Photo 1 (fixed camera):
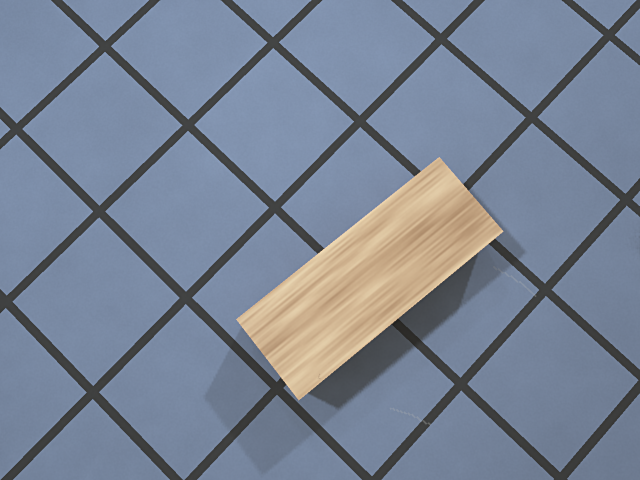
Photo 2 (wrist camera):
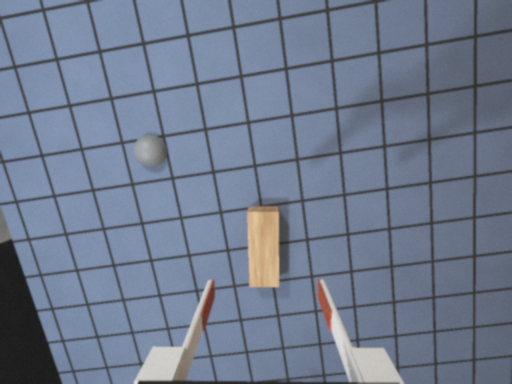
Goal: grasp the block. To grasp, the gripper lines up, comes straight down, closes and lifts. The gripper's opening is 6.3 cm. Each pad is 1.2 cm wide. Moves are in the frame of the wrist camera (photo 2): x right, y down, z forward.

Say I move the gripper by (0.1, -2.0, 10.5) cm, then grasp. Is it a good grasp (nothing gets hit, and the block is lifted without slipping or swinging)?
No

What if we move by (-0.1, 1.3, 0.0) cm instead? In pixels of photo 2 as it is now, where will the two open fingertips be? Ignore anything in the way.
(212, 308) and (315, 308)

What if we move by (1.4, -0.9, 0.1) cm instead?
(237, 273) and (339, 273)

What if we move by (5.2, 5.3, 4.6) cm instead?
(290, 334) and (371, 335)

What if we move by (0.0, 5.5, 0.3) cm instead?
(215, 373) and (316, 374)

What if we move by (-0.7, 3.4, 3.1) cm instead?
(211, 319) and (297, 319)

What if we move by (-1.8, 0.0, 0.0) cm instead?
(184, 288) and (287, 287)

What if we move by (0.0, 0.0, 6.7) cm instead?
(226, 260) and (299, 259)

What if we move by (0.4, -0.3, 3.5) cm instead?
(226, 267) and (311, 267)
